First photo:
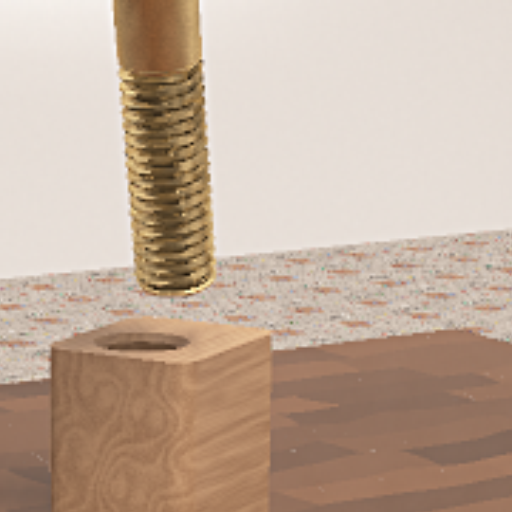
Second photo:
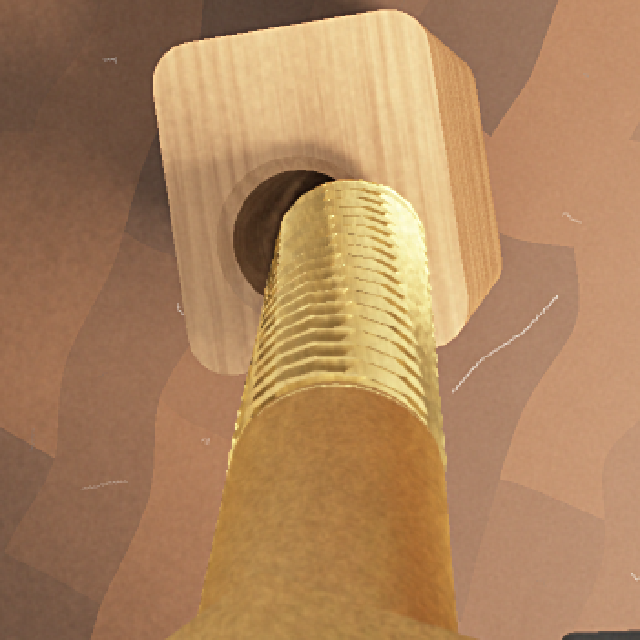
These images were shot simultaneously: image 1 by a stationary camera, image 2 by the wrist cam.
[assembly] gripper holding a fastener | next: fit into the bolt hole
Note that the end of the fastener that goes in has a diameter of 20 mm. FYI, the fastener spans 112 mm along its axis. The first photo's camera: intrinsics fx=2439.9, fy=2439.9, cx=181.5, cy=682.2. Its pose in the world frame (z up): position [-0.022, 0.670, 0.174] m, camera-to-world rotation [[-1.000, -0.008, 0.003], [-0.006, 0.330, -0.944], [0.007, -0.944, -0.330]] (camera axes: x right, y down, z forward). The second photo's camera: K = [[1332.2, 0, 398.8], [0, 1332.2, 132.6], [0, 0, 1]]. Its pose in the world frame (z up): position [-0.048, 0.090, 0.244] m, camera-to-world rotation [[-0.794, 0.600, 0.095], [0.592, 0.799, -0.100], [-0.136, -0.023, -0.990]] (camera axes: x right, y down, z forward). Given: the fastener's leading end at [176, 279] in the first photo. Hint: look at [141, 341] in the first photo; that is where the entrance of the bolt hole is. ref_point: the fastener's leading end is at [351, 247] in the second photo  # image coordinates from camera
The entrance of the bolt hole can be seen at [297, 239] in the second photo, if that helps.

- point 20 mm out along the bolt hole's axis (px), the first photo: [141, 260]
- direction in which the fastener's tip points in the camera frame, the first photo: [0.06, 0.78, 0.62]
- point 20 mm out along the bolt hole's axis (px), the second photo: [265, 248]
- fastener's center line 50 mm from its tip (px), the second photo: [339, 440]
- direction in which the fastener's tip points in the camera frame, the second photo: [-0.01, -0.28, 0.96]
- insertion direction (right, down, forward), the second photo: [0.14, 0.02, 0.99]
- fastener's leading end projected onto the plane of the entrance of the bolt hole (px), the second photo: [371, 240]
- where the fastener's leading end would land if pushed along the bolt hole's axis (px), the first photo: [175, 347]

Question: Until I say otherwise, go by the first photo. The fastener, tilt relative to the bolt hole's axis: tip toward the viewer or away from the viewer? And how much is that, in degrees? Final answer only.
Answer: away, 19°

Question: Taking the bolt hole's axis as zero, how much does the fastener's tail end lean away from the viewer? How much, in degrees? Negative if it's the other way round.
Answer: -19

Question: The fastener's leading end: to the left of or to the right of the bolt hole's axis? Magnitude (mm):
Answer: right, 8.5 mm

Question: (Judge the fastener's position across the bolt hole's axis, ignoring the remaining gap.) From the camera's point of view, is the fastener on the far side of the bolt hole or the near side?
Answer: The near side

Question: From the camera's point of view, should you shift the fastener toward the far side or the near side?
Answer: The far side

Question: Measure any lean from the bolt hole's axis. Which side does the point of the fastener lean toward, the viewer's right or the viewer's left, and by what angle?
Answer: The viewer's right, 4°

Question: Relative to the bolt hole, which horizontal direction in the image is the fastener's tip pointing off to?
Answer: Right

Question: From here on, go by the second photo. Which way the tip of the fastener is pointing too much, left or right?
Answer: It points too much to the left.
